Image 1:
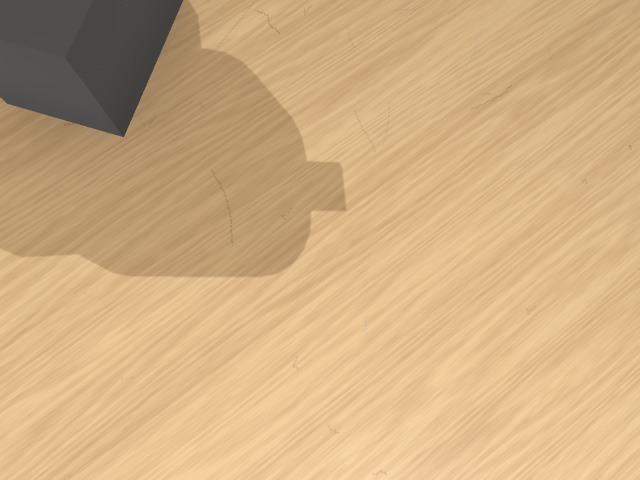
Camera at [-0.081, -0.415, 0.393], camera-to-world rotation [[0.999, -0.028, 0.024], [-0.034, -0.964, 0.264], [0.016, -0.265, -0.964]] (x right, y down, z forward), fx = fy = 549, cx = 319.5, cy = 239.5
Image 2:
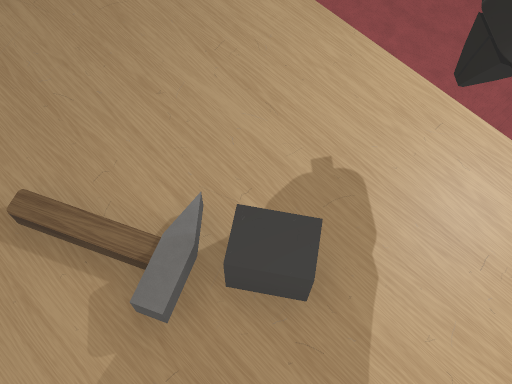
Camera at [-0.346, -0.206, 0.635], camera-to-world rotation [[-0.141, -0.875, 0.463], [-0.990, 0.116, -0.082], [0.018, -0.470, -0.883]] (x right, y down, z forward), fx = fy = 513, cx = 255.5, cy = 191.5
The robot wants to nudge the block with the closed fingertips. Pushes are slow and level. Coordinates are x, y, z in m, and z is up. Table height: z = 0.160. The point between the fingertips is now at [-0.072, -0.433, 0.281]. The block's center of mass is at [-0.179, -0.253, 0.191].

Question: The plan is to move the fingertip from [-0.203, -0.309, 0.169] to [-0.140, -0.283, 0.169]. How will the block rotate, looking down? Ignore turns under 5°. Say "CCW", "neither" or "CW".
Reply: CCW
